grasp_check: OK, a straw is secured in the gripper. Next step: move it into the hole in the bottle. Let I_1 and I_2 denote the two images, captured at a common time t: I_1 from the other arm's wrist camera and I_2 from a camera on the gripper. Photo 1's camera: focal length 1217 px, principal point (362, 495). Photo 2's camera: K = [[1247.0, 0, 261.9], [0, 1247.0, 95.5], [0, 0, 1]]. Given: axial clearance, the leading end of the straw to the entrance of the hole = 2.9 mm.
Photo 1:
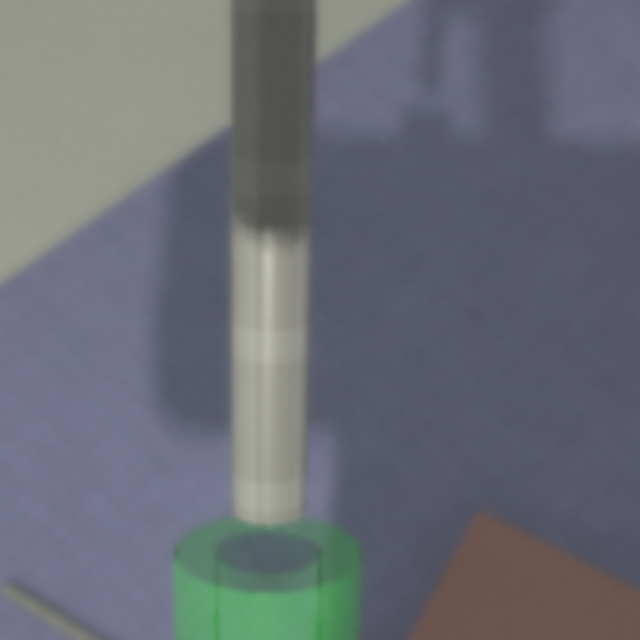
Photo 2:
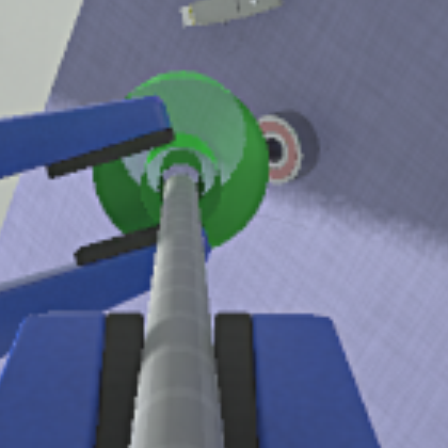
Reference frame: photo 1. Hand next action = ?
It's lined up and straight, so push it straight in.
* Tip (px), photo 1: (268, 509)
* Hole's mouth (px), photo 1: (268, 550)
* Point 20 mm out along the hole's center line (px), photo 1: (271, 241)
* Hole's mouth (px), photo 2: (180, 187)
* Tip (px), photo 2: (180, 189)
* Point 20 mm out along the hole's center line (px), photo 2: (180, 204)
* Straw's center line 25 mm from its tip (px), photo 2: (180, 211)
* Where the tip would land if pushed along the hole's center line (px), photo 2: (180, 187)
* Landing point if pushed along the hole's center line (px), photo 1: (268, 550)
